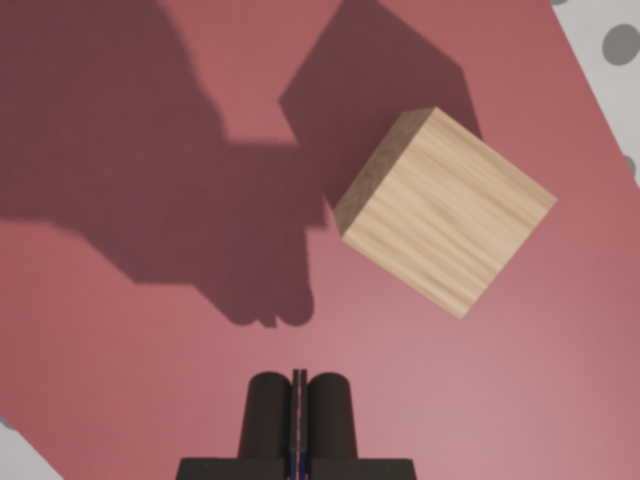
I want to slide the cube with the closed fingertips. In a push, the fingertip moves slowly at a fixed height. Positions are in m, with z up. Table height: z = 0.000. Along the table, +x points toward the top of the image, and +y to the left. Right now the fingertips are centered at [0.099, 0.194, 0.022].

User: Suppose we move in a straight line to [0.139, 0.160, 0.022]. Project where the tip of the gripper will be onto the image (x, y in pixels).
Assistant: [423, 253]

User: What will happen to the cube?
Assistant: It slides, and turns counterclockwise by about 30° (seen from above).

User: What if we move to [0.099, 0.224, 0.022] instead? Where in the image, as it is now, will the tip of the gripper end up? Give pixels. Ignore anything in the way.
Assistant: [199, 388]

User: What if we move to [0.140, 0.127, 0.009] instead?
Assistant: [519, 237]

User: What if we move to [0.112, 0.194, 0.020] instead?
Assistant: [299, 344]
